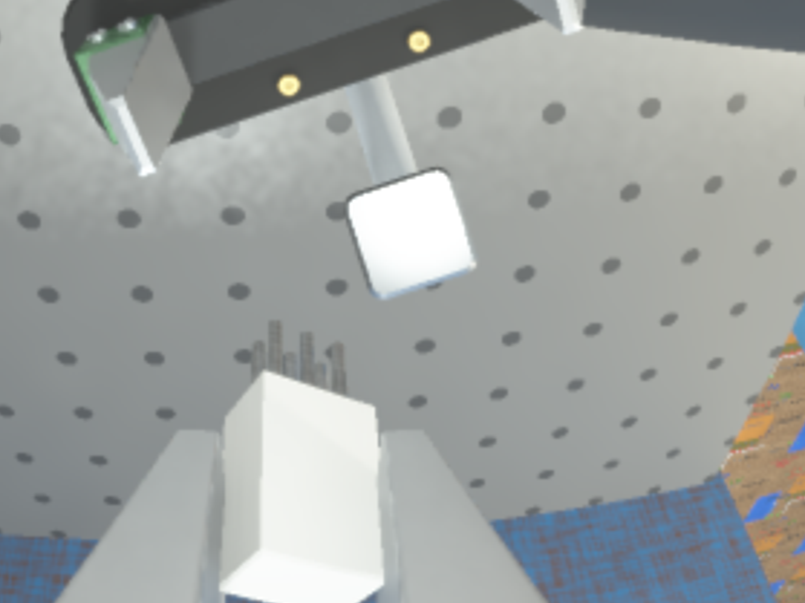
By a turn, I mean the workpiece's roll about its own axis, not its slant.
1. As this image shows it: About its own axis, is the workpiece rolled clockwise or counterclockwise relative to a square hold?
Clockwise
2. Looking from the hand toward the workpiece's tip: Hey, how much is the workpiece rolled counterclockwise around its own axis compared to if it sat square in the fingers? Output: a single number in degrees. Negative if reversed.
-28.9
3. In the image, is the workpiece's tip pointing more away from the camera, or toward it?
Away
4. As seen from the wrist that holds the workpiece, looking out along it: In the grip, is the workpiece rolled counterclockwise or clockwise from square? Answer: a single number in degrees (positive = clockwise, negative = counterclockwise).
28.9
